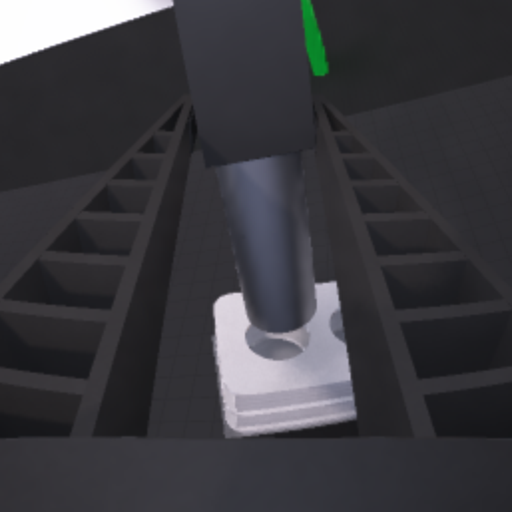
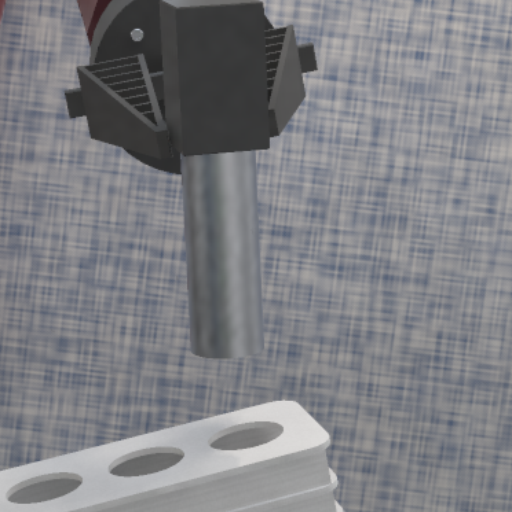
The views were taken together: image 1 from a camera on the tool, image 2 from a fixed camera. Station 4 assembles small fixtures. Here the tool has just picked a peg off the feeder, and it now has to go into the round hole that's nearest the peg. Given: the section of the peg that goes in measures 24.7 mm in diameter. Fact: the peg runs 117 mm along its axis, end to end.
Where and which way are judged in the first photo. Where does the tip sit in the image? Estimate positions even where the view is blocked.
[281, 307]
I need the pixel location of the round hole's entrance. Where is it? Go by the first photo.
[277, 335]
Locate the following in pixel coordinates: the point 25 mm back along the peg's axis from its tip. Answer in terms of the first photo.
[273, 254]
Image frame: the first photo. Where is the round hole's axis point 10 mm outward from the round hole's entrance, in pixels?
[278, 319]
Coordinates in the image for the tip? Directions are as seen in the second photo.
[227, 348]
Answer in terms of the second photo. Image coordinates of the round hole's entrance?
[245, 435]
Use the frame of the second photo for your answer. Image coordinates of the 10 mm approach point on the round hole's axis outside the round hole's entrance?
[240, 407]
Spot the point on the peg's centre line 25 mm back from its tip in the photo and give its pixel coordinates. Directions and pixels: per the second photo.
[224, 276]
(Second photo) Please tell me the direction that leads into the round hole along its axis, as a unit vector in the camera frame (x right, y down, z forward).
[0.18, 0.96, 0.21]
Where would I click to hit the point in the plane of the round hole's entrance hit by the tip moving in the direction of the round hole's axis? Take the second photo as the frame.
[242, 425]
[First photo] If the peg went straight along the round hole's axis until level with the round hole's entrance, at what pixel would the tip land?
[278, 355]
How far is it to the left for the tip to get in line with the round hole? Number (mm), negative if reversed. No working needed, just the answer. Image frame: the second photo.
0
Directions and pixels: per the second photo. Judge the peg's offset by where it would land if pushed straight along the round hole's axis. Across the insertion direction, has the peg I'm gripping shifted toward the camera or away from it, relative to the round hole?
It has shifted away from the camera.
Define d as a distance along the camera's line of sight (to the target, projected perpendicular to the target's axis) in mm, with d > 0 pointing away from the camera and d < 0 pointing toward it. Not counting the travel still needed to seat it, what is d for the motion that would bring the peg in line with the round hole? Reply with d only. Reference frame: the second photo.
-11
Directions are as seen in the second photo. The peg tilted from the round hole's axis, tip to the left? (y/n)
yes
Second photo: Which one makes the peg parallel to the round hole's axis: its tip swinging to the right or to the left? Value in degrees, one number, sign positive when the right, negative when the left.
8
